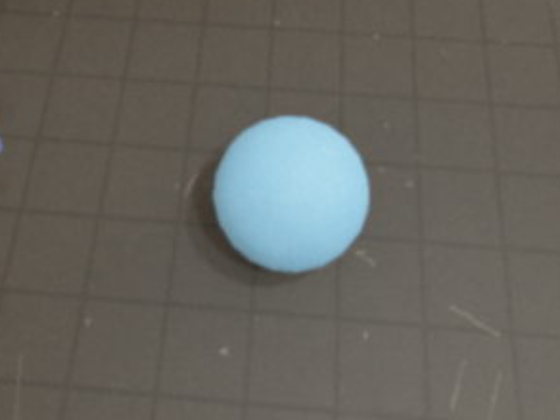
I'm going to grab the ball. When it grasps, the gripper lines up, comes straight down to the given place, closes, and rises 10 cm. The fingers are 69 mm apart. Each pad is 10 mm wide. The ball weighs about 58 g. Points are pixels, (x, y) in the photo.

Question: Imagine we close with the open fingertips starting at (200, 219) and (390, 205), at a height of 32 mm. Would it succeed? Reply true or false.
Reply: true
